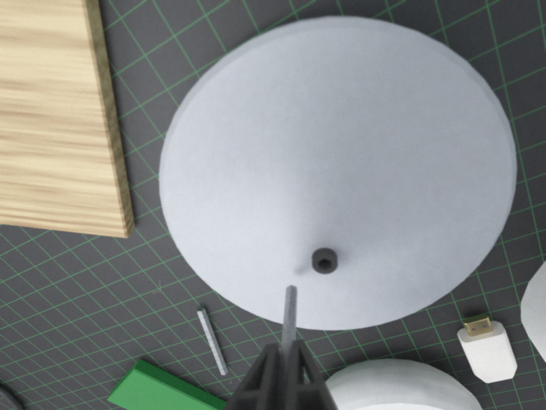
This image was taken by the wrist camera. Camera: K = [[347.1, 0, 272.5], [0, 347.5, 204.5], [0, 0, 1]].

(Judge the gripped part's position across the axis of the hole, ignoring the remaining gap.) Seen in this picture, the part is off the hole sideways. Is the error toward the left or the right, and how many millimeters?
Toward the left, 9.3 mm
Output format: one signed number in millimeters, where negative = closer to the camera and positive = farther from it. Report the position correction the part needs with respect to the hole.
-7.0
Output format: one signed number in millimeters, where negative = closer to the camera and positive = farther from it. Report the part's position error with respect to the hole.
7.0
